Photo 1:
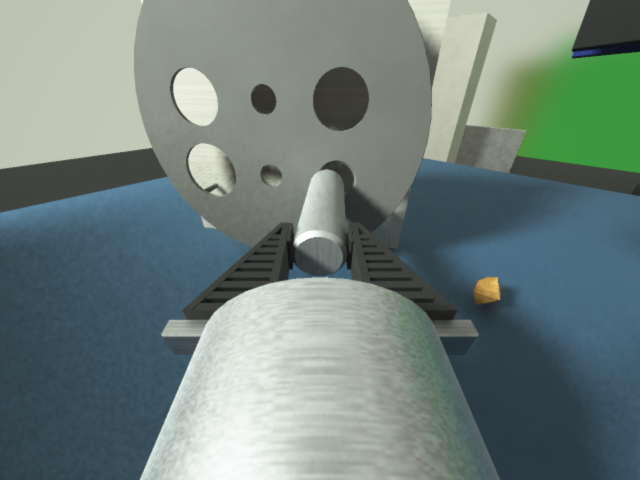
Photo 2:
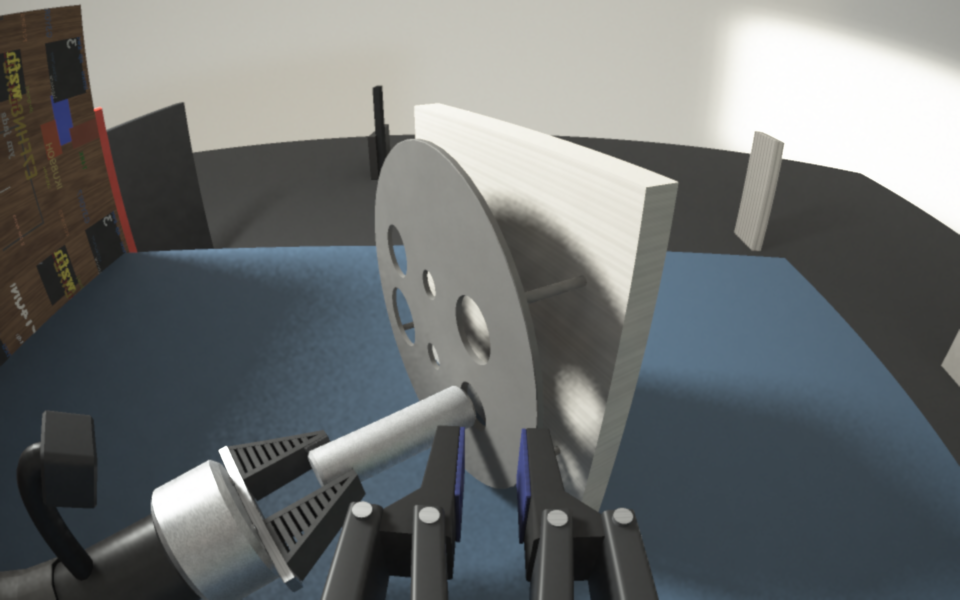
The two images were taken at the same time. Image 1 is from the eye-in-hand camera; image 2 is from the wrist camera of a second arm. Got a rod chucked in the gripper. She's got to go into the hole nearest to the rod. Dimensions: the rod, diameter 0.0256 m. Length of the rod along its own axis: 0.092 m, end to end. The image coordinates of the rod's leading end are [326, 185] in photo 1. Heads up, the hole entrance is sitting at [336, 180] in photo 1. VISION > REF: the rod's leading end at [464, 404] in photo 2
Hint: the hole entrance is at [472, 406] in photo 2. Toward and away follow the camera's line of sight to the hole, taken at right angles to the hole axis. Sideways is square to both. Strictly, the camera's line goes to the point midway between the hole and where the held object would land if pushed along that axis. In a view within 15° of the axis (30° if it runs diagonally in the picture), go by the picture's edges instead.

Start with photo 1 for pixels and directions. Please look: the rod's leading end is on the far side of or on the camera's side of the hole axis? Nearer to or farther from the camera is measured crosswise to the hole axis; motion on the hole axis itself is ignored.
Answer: Far side

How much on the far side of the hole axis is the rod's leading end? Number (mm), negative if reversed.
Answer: 6.3

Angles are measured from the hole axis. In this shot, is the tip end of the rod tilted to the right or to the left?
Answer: It's tilted to the left.

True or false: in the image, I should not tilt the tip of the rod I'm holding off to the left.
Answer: True
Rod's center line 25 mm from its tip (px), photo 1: [325, 198]
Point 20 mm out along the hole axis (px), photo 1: [332, 189]
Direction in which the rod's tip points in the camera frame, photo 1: [0.06, -0.53, 0.84]
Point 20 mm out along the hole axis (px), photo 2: [440, 418]
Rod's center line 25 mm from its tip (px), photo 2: [427, 423]
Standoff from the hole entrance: 1.5 mm
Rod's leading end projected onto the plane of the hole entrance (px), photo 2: [466, 403]
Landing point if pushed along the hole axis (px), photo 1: [327, 184]
